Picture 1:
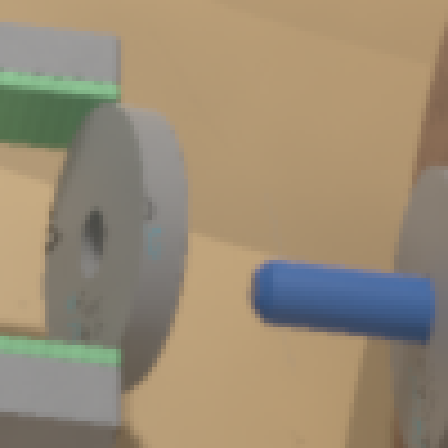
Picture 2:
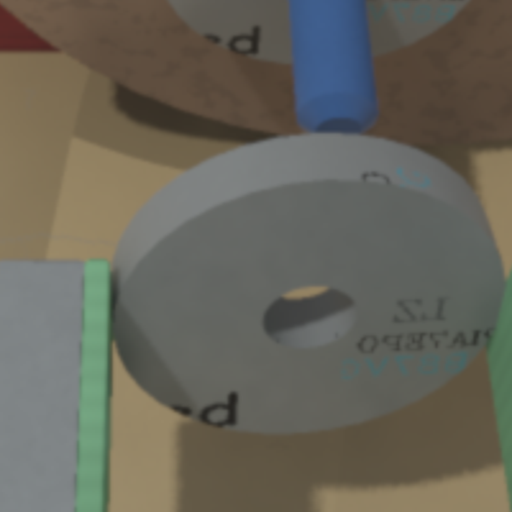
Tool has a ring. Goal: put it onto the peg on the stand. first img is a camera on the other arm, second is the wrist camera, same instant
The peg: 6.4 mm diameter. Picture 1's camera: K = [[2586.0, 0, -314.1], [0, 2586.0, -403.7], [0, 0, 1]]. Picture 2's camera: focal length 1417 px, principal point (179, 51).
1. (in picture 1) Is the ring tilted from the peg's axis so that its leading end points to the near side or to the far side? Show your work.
If it were straight, the ring would be seen about 82° from end-on
It's seen about 69° from end-on
Its tail end leans 82 - 69 = 13° to the near side, so its leading end points to the far side
=> Far side

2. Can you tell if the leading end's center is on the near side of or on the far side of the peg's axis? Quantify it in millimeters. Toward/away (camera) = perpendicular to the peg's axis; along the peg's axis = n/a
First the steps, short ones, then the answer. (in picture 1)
Picture 1: leading end at (135, 250), peg at (253, 290)
Picture 2: leading end at (300, 268), peg at (338, 130)
Let g be the gap along the axis, d the offset away from picture 1's camera, and s the offset downward in picture 1
s ≈ -2.5 mm
In picture 1 it looks 11.8 mm out along the axis: 0.98 g + 0.19 d = 11.8
In picture 2 it looks -3.7 mm across the axis (right is positive): -0.63 d + 0.78 s = -3.7
Solving: g = 11.5 mm, d = 2.8 mm
=> 2.8 mm to the far side

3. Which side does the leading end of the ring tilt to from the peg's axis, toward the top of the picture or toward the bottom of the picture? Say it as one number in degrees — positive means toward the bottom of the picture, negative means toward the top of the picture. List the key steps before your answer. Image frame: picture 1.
Leading end at (135, 250)
10 mm back along its center line: (41, 234)
If it were straight, that would be at (36, 238)
The difference has a component of 4.2 px toward the top of the picture
At about 10.19 px/mm, that's 4.2 / 10.19 = 0.4 mm
Its tail end leans asin(0.4 / 10) = 2° that way, so its leading end points toward the bottom of the picture
=> 2
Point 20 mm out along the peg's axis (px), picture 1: (52, 266)
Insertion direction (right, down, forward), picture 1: [0.99, 0.11, -0.05]
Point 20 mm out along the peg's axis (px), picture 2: (360, 368)
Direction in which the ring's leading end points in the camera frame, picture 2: [-0.08, -0.65, 0.76]
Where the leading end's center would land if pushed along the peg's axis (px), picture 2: (292, 138)
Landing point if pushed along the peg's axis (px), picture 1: (249, 263)

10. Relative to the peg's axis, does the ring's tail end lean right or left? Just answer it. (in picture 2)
Right

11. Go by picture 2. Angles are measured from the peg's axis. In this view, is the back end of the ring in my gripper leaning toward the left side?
No

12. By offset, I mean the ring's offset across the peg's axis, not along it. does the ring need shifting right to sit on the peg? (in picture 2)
yes

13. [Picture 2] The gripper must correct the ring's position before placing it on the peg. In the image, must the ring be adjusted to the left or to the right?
To the right
